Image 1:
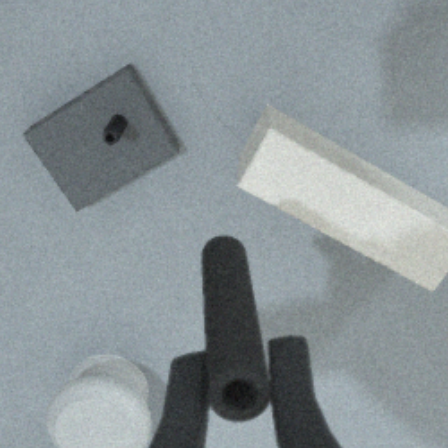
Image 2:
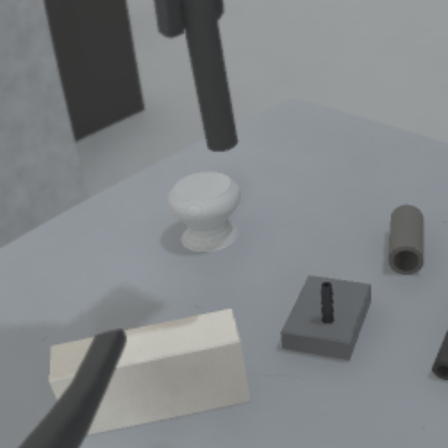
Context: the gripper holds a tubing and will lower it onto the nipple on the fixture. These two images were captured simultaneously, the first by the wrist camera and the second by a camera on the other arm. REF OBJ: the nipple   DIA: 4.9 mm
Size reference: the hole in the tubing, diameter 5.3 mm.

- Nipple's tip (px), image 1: (109, 137)
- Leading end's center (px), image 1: (223, 256)
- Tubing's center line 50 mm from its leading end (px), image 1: (238, 384)
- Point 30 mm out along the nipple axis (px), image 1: (90, 170)
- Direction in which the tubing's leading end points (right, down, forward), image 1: [-0.06, -0.50, 0.86]
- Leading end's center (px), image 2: (222, 144)
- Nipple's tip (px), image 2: (326, 284)
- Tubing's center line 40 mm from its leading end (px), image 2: (199, 14)
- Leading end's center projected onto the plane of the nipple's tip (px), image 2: (246, 318)
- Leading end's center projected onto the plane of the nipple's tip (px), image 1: (229, 163)
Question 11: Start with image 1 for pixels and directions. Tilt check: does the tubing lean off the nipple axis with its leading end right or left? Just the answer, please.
Left
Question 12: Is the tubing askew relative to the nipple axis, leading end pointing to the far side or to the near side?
Far side
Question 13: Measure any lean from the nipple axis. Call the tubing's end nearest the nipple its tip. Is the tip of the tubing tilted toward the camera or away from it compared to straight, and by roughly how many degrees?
Away from the camera, 2°
